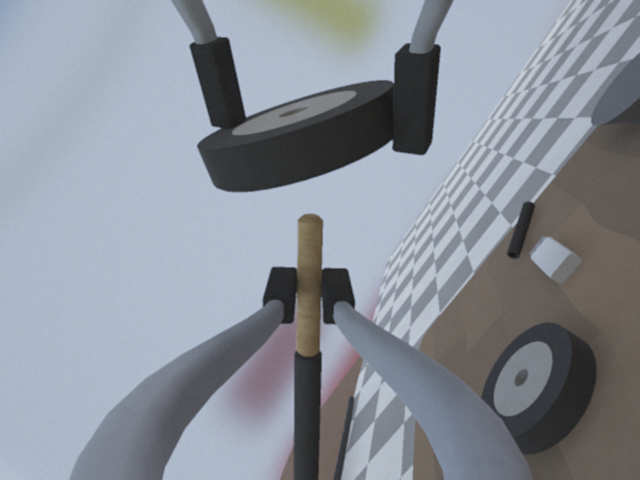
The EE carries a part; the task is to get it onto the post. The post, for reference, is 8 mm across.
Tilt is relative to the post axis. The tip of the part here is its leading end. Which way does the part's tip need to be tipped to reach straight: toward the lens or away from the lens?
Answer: Toward the lens, by 8°.
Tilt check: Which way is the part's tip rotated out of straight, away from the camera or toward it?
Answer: The tip is rotated 8° away from the camera.
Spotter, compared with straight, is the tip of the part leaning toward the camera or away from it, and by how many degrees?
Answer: Away from the camera, 8°
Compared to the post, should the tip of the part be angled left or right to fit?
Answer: Left.
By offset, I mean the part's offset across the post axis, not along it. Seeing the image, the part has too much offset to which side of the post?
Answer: The left
